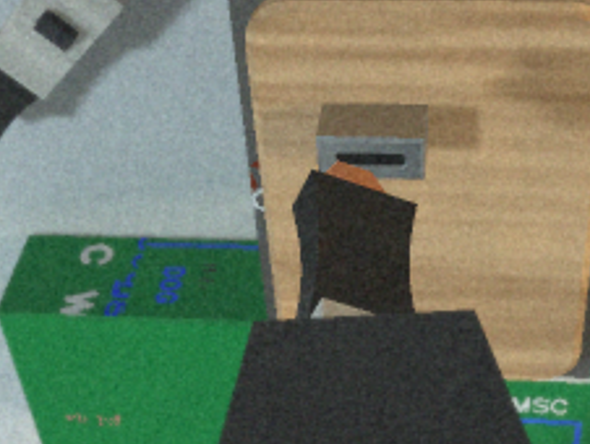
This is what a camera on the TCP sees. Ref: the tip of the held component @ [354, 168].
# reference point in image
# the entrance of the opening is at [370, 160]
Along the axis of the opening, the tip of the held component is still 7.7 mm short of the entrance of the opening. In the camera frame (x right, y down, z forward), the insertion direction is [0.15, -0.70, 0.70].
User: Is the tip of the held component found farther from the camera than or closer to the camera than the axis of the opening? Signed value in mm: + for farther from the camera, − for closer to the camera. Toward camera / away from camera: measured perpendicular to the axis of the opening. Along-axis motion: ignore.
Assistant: -5
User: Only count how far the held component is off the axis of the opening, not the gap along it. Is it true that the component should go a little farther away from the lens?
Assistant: Yes
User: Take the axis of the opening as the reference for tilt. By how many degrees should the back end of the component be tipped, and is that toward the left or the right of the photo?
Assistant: 7°, toward the left.
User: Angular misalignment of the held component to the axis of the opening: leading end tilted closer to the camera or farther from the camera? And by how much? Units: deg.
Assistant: 1° closer
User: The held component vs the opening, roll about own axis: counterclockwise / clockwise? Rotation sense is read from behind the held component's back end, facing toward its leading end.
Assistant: Clockwise
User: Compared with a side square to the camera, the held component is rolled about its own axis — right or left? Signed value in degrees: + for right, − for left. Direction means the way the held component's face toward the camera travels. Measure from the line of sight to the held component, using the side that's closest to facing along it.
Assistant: 24
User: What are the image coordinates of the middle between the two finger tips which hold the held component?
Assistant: [369, 441]
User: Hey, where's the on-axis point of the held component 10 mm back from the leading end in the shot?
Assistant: [354, 242]
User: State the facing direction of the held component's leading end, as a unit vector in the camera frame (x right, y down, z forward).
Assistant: [0.04, -0.72, 0.69]
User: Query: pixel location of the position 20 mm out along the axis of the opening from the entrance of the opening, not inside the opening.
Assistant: [348, 299]
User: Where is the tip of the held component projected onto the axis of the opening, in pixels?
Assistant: [362, 210]
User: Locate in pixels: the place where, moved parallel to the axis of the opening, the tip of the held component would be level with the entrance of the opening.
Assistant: [362, 119]
